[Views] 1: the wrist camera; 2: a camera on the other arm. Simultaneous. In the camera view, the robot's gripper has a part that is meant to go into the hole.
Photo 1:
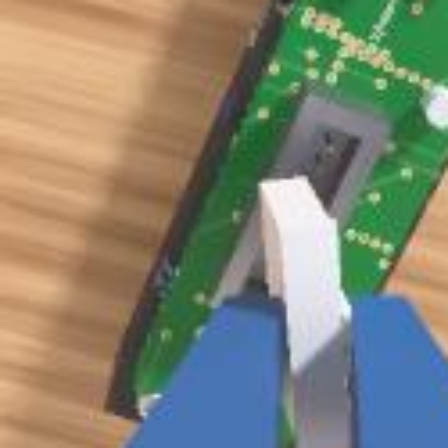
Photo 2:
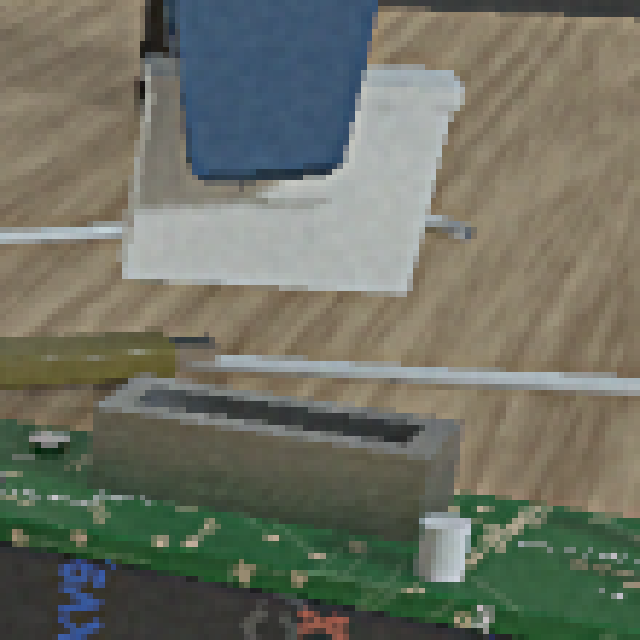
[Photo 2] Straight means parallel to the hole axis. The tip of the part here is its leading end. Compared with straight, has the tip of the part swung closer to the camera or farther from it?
farther
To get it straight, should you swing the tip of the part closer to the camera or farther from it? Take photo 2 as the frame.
closer
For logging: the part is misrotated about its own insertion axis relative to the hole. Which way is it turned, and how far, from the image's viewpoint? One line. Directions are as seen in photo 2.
counterclockwise 28 degrees
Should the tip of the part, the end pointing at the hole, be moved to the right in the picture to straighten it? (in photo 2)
Yes
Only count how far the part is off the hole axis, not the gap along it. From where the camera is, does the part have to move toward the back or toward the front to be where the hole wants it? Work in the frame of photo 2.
front
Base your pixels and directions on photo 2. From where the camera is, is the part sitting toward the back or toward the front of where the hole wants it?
back
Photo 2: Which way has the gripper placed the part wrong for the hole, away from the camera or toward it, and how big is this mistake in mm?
Away from the camera, 1 mm.
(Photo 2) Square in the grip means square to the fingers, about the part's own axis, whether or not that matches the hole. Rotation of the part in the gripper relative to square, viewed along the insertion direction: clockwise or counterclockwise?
Counterclockwise
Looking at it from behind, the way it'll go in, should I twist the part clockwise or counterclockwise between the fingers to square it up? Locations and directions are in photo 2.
clockwise
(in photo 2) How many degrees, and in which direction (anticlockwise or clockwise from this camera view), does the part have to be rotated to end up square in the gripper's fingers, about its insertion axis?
4°, clockwise
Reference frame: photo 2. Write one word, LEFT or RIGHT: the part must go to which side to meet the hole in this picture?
RIGHT
